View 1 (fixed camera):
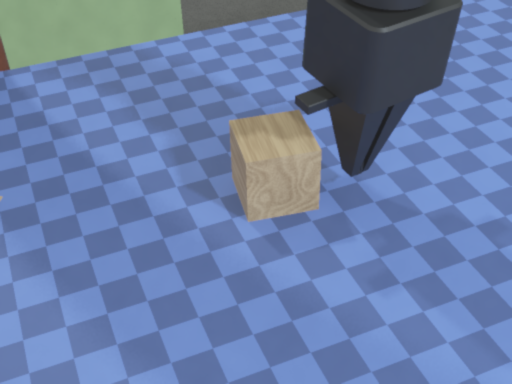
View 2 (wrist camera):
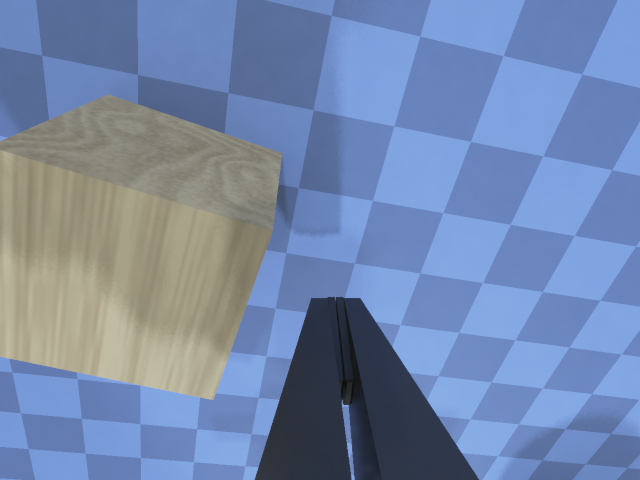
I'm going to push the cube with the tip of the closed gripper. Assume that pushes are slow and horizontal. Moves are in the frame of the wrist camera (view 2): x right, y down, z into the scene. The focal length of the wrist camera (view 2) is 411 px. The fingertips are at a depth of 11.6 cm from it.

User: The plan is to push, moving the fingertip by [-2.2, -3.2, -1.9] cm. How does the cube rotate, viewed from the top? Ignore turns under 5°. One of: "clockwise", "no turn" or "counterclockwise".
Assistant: counterclockwise
